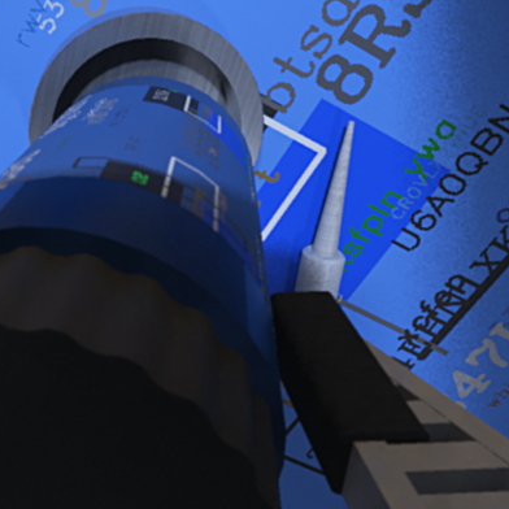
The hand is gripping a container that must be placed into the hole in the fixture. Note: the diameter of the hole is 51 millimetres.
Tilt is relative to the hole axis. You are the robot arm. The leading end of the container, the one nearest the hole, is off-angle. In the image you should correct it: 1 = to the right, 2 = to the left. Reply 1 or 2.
2
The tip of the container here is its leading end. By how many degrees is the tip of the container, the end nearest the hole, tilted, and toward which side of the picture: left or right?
12° to the right
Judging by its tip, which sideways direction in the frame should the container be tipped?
Left
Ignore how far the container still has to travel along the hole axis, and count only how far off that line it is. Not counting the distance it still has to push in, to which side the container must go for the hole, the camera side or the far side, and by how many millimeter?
To the camera side, 2.1 mm.
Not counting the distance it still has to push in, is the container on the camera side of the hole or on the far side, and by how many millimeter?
On the far side, 2.1 mm.
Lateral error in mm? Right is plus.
-3.1 mm
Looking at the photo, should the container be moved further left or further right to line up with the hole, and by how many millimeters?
Further right, 3.1 mm
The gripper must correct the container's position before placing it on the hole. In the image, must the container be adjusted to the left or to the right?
To the right
